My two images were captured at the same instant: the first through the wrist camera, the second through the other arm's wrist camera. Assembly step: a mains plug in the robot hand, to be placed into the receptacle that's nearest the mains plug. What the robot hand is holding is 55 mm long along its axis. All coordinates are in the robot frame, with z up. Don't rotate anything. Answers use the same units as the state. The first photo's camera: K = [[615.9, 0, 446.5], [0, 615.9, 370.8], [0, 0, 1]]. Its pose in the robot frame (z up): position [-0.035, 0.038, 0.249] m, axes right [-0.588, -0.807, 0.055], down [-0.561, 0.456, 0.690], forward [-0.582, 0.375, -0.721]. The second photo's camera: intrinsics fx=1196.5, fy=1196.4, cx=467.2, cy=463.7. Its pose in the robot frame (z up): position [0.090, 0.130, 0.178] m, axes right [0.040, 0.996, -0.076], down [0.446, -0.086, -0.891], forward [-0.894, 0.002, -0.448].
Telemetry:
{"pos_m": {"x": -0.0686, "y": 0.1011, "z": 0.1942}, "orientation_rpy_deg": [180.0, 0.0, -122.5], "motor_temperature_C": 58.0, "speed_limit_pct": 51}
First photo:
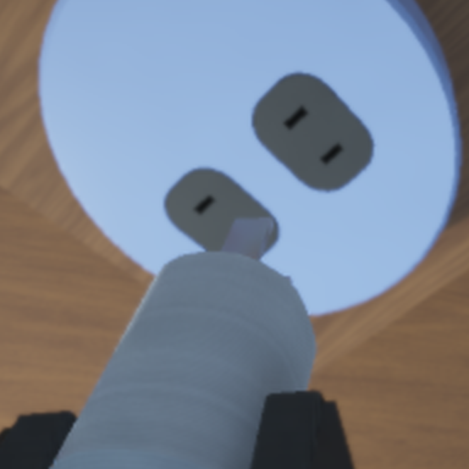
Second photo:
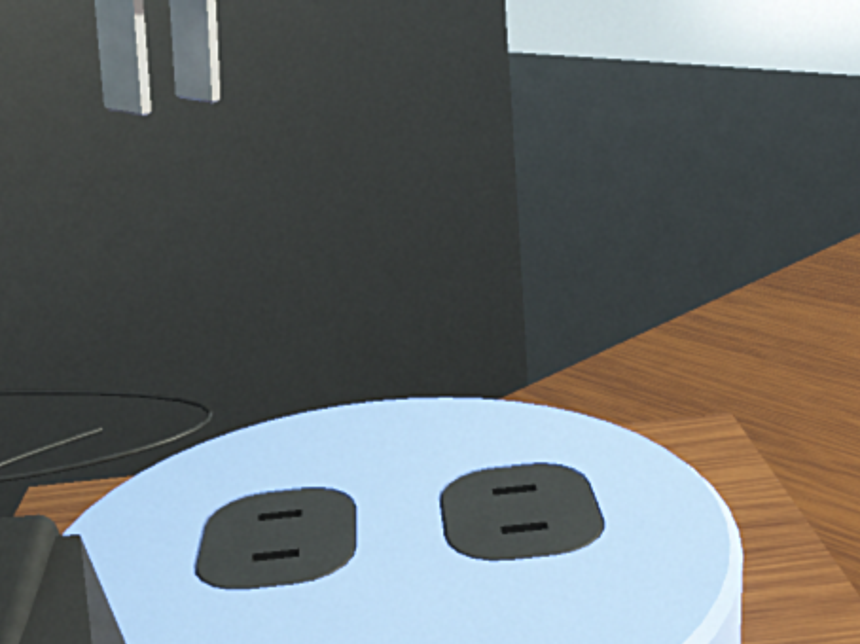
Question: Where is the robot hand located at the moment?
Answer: {"x": -0.0686, "y": 0.1011, "z": 0.1942}
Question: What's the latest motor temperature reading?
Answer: 58.0 C
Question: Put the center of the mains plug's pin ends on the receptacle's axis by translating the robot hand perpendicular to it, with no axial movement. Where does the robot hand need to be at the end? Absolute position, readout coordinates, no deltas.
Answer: {"x": -0.0752, "y": 0.1050, "z": 0.1942}
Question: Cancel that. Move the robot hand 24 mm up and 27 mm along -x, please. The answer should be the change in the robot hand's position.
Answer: {"x": -0.0270, "y": 0.0000, "z": 0.0240}
